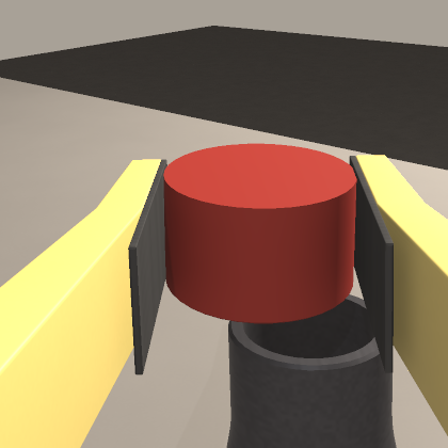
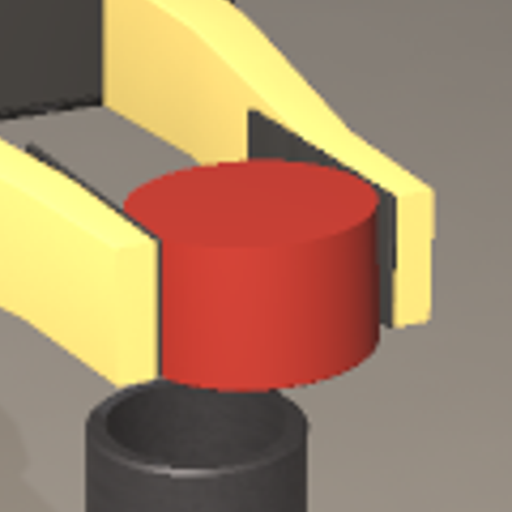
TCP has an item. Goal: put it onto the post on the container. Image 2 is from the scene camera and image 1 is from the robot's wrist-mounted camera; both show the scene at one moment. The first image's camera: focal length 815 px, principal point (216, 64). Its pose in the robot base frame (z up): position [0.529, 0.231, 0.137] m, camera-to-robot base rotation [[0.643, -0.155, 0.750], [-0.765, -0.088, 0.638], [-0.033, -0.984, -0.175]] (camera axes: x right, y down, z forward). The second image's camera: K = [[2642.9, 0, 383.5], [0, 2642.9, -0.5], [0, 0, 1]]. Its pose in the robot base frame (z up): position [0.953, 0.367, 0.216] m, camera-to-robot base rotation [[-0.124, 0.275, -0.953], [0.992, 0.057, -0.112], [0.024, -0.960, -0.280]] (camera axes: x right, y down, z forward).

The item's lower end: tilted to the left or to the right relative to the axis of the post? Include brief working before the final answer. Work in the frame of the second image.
Lower end at (254, 340)
10 mm back along its center line: (252, 269)
If it were straight, that would be at (255, 269)
The difference has a component of 3.1 px to the left
At about 7.67 px/mm, that's 3.1 / 7.67 = 0.4 mm
Its rear end leans asin(0.4 / 10) = 2° that way, so its lower end points to the right
So: right

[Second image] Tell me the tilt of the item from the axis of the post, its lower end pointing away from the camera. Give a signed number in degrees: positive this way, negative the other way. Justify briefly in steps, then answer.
If it were straight, the item would be seen about 66° from end-on
It's seen about 67° from end-on
Its rear end leans 67 - 66 = 1° further from the camera, so its lower end points nearer to the camera
So: -1

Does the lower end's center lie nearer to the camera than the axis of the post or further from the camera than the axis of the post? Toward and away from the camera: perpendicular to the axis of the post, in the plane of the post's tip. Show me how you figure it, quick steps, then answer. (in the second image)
The second image: lower end at (254, 340), post at (196, 421)
The first image: lower end at (259, 276), post at (309, 323)
Let g be the gap along the axis, d the offset away from the second image's camera, and s the offset to the right in the second image
s ≈ 7.5 mm
In the second image it looks 10.4 mm out along the axis: 0.9 g + 0.43 d - 0.01 s = 10.4
In the first image it looks 7.7 mm out along the axis: 0.89 g - 0.43 d + 0.19 s = 7.7
Solving: g = 9.4 mm, d = 4.8 mm
So: further
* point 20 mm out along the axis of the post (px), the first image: (307, 216)
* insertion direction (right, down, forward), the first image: [0.03, 0.98, 0.17]
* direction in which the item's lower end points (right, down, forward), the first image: [0.00, 0.98, 0.20]
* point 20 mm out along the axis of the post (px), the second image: (197, 278)
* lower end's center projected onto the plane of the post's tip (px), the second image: (254, 405)
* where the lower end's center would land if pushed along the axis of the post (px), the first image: (260, 325)
